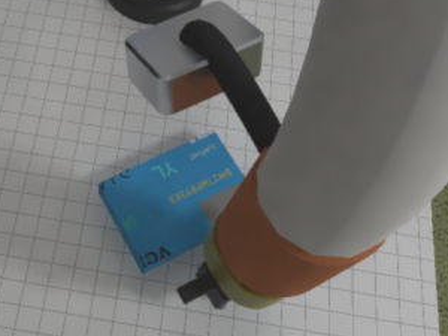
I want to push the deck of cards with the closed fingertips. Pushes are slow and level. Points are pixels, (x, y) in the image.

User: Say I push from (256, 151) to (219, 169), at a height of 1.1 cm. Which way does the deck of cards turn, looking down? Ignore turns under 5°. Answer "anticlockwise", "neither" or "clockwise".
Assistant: neither
